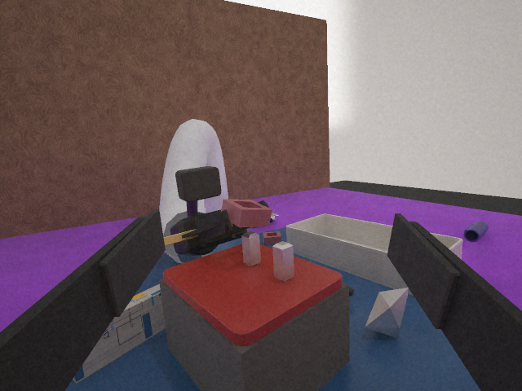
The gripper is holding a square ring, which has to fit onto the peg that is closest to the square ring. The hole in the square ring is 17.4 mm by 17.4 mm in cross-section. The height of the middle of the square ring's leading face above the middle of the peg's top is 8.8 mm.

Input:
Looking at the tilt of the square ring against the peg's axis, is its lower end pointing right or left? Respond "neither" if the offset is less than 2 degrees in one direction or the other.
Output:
Left
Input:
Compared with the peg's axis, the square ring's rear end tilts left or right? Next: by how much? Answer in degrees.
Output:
Right, 14 degrees
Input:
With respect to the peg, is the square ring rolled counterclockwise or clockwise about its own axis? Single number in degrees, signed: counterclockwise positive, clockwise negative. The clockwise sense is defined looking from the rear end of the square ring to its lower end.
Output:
-3
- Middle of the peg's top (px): (250, 232)
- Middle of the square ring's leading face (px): (244, 220)
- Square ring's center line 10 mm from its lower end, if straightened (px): (243, 208)
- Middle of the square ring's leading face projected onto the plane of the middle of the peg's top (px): (245, 231)
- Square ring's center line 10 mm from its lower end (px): (246, 208)
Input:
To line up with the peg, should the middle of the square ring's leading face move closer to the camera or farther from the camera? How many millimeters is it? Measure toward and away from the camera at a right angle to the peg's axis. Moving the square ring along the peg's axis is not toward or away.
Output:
Hard to tell from this view: probably between 9.0 mm closer and 3.0 mm farther. A closer look or another angle would help.
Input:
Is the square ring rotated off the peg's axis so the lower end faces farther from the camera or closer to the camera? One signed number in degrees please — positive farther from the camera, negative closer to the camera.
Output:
2
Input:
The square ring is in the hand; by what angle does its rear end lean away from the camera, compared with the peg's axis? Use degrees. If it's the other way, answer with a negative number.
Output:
-2
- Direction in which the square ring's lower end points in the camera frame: [-0.19, 0.96, 0.19]
